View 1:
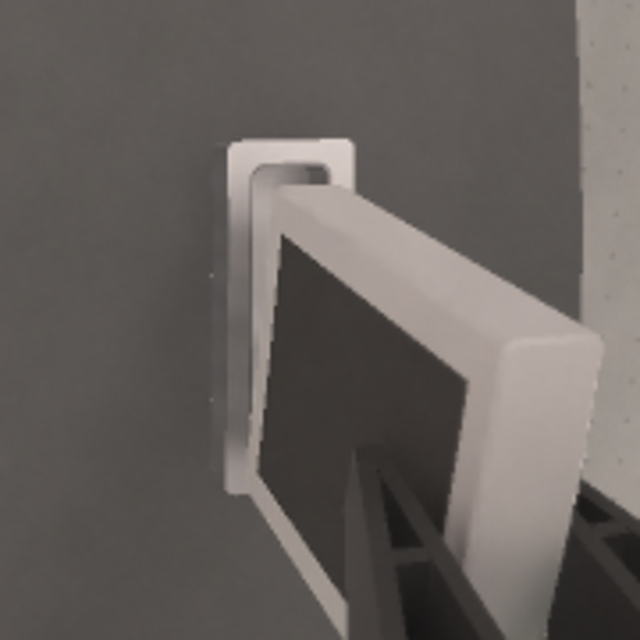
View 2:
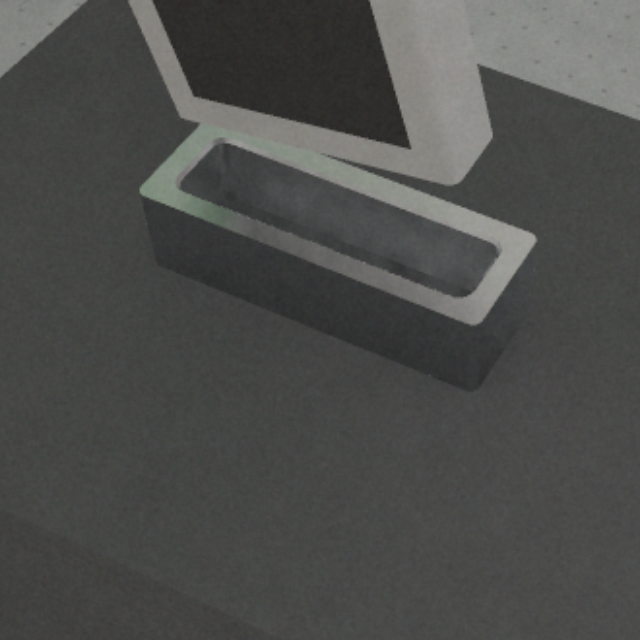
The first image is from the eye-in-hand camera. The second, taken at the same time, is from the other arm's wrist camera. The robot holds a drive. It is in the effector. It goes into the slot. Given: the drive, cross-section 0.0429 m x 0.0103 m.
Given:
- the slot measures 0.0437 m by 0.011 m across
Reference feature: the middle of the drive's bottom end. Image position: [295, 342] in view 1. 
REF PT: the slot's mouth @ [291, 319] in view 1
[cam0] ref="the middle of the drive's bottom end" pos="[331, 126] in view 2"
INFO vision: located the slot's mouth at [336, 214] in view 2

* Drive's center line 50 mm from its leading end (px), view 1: [457, 508]
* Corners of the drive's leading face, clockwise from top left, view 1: [275, 188], [343, 187], [310, 483], [246, 487]
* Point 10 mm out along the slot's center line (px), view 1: [309, 329]
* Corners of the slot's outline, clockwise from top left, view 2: [219, 136], [502, 244], [464, 298], [173, 184]
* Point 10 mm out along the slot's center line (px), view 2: [332, 155]
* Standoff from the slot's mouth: 12.3 mm
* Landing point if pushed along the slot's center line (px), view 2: [337, 199]
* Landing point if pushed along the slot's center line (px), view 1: [275, 329]
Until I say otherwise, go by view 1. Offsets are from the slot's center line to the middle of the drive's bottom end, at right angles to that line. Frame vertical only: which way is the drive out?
Toward the bottom
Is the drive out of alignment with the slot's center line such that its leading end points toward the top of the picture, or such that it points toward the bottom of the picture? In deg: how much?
Up, 11°
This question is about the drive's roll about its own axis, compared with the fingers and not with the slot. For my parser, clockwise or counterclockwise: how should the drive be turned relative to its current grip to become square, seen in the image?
counterclockwise
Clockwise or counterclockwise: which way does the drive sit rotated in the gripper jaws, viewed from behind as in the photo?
Clockwise
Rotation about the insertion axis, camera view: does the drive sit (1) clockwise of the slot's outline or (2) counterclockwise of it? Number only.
1
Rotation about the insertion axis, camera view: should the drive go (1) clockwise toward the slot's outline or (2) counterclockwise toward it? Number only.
2
